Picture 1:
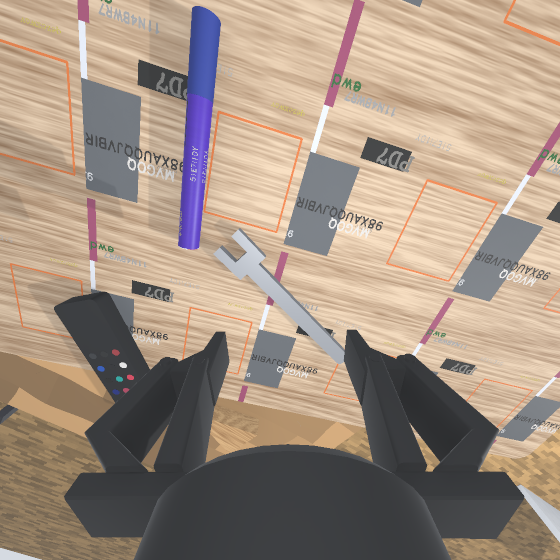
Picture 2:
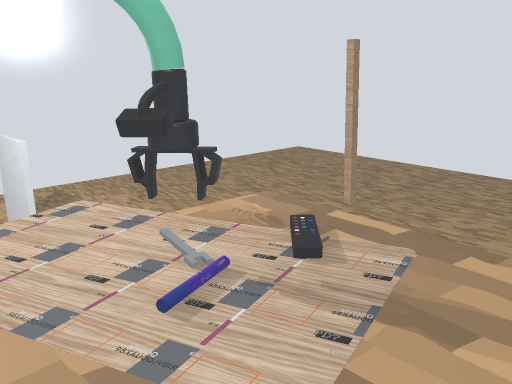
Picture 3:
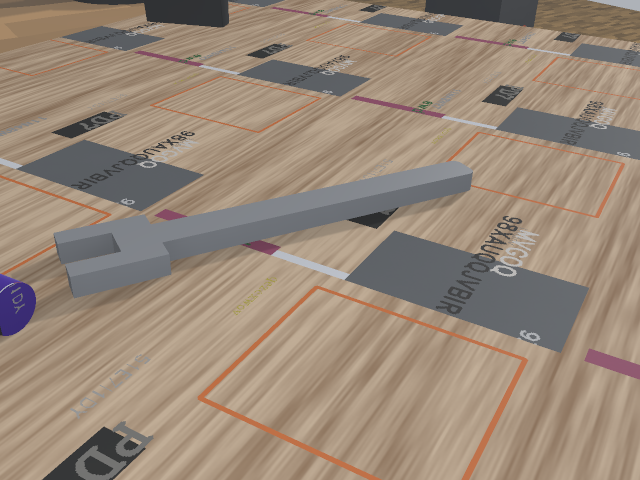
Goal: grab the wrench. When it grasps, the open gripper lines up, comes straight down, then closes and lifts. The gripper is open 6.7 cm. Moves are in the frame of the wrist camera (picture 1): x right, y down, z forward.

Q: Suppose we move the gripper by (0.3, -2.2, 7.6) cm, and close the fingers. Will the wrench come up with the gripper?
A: Yes.
